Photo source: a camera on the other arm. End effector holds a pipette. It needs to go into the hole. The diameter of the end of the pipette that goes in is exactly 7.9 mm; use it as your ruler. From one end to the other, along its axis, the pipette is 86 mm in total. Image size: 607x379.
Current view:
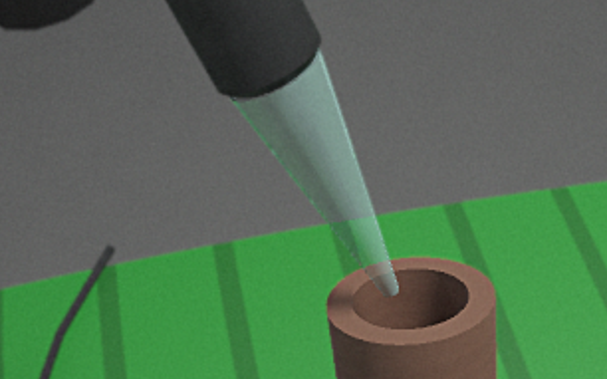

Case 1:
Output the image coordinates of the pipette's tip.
(391, 291)

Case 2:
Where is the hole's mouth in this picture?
(410, 297)

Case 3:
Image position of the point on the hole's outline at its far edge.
(407, 269)

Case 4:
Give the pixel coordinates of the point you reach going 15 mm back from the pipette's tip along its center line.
(322, 162)

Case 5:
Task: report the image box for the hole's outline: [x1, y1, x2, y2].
[352, 268, 469, 329]

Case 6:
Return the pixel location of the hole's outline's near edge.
(413, 329)

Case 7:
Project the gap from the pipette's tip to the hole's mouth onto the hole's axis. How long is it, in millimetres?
1.6 mm

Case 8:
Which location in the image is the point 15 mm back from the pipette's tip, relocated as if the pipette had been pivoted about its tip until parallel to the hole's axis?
(376, 138)

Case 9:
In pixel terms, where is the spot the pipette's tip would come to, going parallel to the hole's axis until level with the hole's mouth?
(392, 305)

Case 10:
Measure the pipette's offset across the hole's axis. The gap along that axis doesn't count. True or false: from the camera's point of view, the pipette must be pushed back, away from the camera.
True

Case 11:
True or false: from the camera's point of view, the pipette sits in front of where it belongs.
True

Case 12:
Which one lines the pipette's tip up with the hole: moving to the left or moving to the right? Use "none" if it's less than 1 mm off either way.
right

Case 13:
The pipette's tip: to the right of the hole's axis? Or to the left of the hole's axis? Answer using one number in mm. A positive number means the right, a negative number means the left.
-1.7

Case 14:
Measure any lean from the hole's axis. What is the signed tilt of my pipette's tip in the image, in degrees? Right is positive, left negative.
18°

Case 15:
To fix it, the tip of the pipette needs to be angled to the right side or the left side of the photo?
It needs to be angled to the left side.

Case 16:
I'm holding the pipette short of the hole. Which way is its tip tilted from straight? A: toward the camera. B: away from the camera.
B

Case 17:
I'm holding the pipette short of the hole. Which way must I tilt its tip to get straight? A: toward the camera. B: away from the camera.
A
